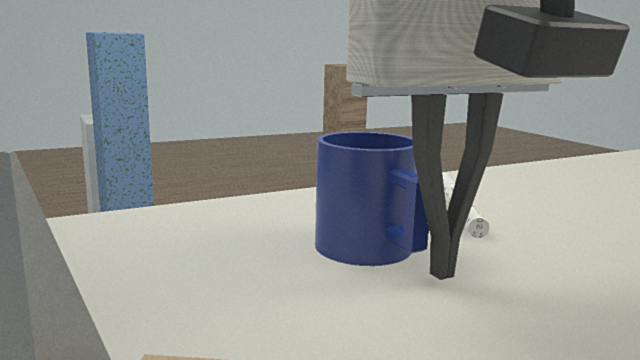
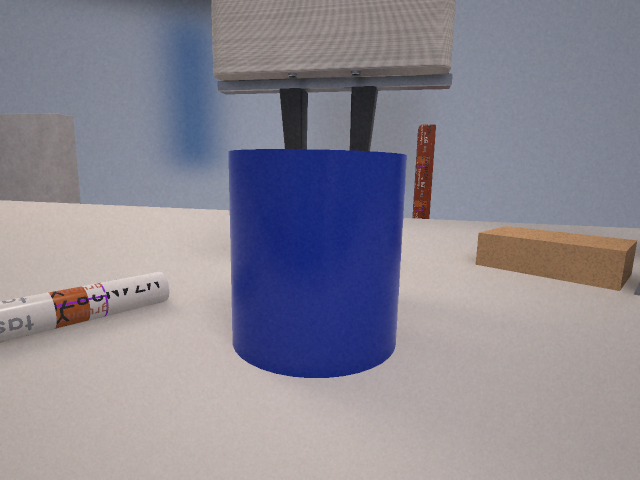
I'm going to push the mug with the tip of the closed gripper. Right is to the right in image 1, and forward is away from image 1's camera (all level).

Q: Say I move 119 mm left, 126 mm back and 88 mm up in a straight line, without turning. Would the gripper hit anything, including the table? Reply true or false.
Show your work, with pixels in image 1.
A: Path of the gripper's tip: (441, 275) to (192, 184)
Height above the table: 6 mm to 94 mm
Nothing is in the way.
Answer: false
